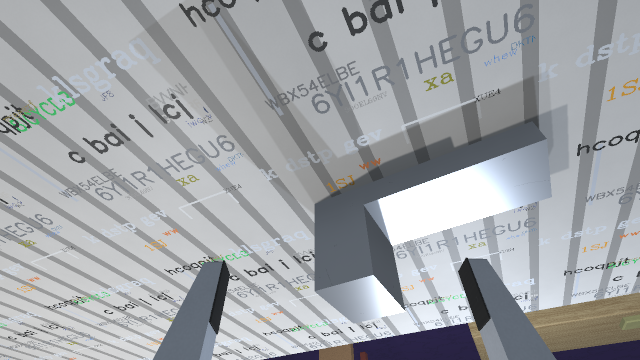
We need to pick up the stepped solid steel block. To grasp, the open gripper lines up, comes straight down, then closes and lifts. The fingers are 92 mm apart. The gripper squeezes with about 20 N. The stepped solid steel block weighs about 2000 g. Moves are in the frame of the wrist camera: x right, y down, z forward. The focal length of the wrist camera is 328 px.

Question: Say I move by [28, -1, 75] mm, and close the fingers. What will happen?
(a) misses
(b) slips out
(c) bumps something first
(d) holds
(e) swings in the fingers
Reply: b

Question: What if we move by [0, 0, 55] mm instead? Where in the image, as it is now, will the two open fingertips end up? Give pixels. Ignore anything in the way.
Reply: [255, 241] and [419, 239]

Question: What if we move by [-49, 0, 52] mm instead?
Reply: [166, 242] and [333, 240]

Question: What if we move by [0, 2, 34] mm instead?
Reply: [246, 253] and [432, 250]

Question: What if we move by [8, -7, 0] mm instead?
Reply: [248, 250] and [482, 247]

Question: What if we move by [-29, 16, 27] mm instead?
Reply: [183, 284] and [376, 282]

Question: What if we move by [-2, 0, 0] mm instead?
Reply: [221, 267] and [456, 264]

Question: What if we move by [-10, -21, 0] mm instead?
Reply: [201, 213] and [435, 211]
